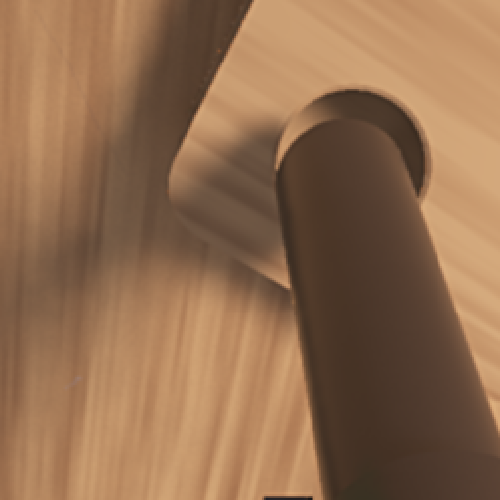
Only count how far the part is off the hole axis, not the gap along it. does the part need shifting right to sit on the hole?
yes

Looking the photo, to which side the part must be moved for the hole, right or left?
Right

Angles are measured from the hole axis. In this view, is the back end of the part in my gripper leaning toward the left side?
No

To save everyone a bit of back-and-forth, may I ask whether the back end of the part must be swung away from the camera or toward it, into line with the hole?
Toward

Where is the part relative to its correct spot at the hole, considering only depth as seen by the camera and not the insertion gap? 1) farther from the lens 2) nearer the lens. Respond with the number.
2
